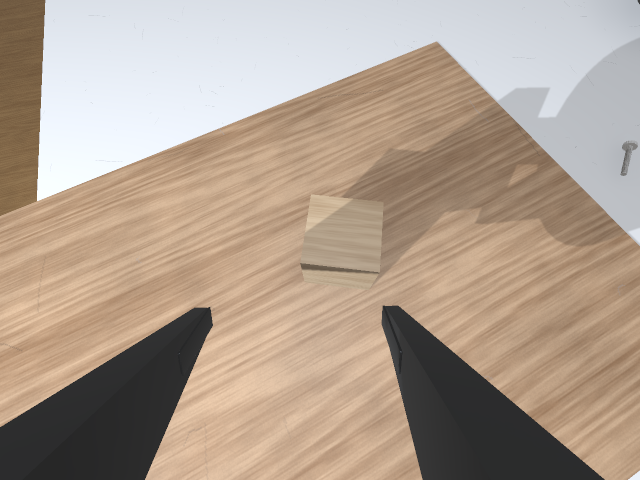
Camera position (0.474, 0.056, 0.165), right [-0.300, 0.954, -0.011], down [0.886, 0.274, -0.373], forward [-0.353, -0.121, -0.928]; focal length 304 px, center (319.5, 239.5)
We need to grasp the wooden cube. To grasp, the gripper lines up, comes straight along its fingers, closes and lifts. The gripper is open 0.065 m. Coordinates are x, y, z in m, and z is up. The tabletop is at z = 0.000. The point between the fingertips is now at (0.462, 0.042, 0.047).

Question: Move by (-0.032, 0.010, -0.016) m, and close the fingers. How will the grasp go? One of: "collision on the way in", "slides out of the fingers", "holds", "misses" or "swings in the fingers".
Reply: holds

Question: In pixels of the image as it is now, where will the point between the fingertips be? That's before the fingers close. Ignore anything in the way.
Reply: (342, 259)

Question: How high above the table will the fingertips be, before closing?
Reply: 0.031 m
